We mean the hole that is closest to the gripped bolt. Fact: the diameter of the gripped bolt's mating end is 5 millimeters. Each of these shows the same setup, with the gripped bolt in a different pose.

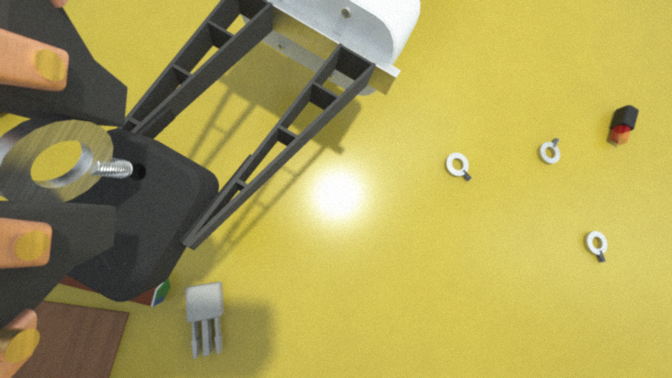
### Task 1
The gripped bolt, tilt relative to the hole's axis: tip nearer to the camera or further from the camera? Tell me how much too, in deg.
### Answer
Nearer, 1.5 deg
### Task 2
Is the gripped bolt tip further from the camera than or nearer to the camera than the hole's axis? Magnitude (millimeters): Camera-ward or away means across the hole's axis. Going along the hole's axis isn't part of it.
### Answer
Nearer, 3.9 mm
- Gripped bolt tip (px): [124, 169]
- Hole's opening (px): [136, 172]
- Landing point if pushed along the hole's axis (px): [149, 172]
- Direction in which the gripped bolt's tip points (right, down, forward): [0.00, 0.03, 1.00]

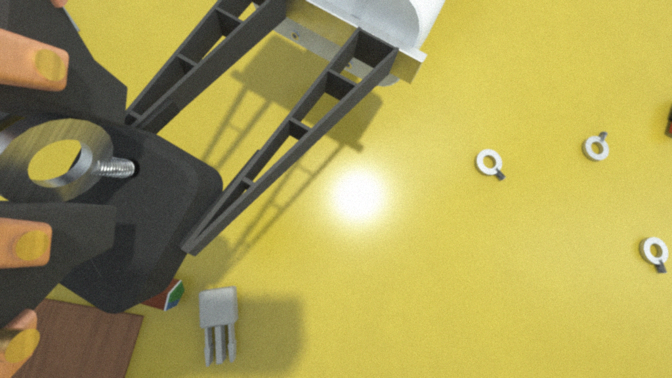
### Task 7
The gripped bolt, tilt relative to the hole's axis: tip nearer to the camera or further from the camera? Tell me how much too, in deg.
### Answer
0.0 deg
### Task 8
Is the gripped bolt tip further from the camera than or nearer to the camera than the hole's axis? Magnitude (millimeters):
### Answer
Nearer, 0.1 mm
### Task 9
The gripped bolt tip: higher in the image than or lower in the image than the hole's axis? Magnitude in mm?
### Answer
Lower, 0.1 mm
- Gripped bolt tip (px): [126, 168]
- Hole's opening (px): [128, 168]
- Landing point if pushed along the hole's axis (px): [129, 169]
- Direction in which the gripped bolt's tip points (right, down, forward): [0.05, 0.03, 1.00]
